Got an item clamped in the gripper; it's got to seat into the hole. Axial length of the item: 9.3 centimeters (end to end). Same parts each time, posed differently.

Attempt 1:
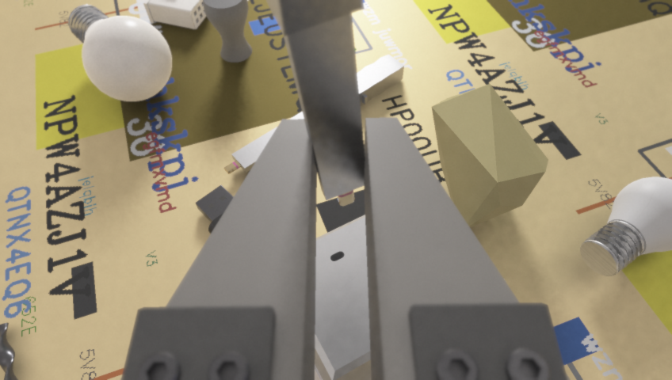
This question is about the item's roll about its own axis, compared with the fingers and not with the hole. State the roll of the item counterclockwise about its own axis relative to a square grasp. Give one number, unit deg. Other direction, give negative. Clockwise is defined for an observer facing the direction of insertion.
21
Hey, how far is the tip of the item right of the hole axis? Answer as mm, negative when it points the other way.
2.4
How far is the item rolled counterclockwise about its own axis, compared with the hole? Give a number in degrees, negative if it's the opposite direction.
-8
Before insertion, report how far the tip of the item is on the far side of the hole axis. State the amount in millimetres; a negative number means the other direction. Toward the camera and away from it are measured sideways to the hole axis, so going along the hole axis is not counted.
1.5

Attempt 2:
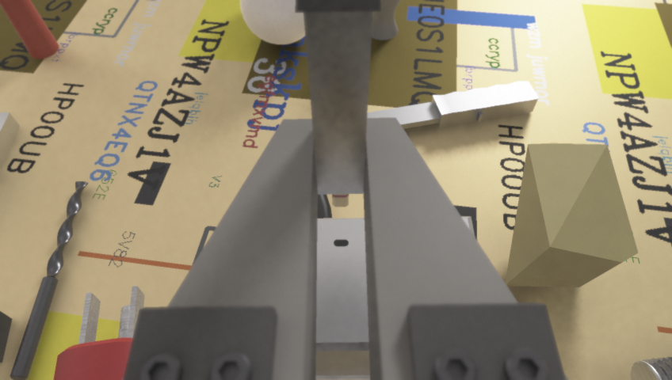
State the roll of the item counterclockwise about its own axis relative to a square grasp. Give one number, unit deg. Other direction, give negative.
0
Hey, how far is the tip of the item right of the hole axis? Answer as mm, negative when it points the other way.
0.0
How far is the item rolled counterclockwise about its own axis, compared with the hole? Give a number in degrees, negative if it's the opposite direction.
0
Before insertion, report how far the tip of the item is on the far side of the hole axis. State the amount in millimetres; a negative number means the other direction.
0.0

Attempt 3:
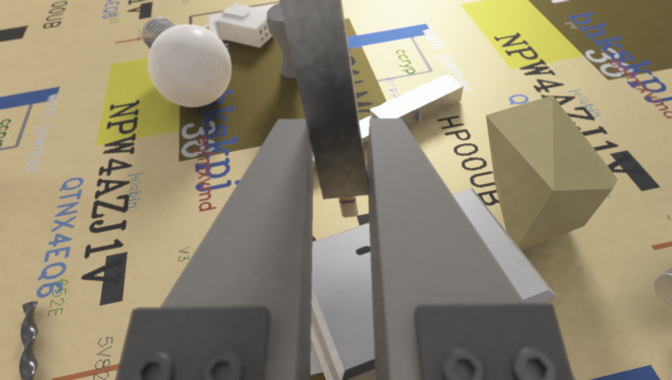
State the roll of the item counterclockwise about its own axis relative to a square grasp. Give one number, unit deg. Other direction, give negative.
-3
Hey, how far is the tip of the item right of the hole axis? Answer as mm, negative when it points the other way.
-2.5
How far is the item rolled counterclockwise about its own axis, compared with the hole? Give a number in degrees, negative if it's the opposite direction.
-22
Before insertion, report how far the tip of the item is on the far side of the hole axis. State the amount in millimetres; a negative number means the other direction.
-1.1

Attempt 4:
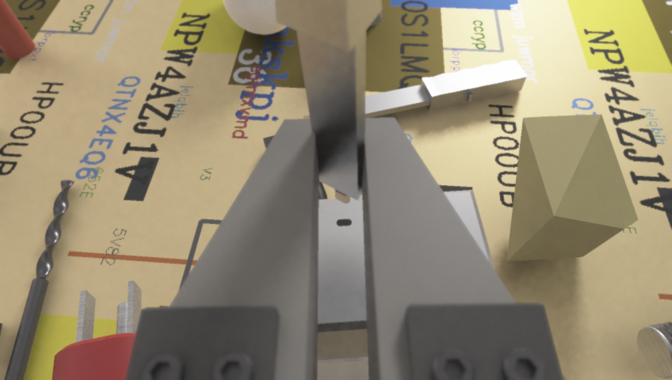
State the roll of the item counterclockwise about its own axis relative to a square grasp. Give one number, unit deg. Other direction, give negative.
-31
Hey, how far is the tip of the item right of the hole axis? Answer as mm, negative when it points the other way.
-0.3
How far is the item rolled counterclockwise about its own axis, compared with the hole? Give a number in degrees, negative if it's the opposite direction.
-35
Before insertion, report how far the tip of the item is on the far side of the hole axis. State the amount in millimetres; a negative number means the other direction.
-1.1

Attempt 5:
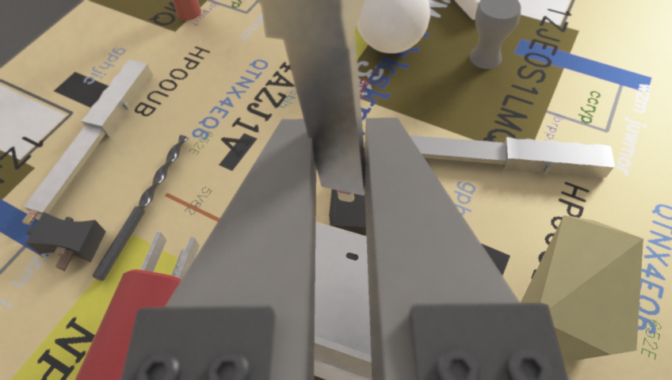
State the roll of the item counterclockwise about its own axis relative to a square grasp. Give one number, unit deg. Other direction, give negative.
-16
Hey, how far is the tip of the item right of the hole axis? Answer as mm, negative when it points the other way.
-0.8
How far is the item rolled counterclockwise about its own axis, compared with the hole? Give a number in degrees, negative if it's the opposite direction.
3
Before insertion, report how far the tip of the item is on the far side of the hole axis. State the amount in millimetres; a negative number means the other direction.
-2.8

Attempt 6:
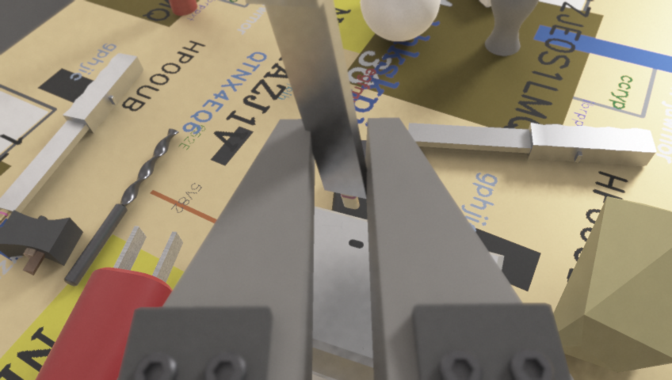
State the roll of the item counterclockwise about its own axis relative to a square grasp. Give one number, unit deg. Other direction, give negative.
-22
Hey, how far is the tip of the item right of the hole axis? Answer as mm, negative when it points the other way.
-0.4
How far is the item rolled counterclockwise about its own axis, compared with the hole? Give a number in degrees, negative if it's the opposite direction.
-1
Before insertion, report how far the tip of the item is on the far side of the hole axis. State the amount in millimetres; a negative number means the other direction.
1.1

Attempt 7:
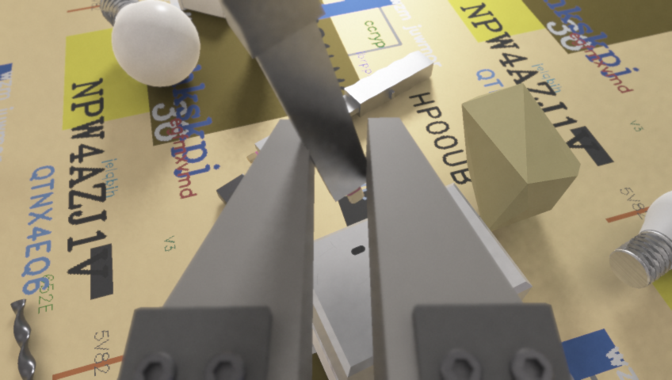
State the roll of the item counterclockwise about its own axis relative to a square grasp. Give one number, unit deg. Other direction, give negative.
29
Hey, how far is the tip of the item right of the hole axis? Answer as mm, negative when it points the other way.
-0.8
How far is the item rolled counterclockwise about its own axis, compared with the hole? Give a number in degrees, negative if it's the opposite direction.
4
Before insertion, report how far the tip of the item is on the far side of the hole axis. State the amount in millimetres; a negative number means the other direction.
2.4

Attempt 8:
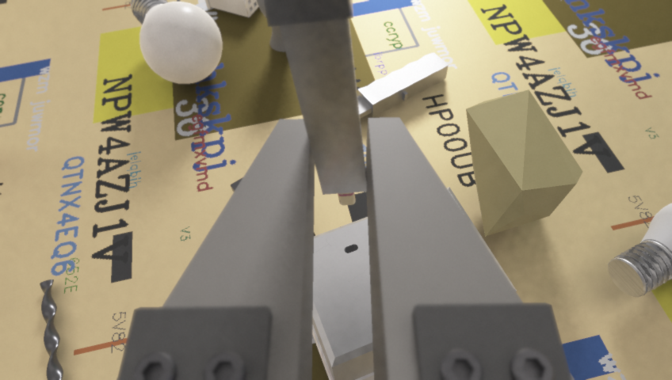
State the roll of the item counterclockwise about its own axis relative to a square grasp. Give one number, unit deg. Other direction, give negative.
0
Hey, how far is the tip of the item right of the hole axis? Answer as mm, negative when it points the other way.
-0.2
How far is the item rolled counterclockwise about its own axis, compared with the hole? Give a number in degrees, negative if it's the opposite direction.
-21
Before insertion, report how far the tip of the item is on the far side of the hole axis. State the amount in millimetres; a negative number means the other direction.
-1.7
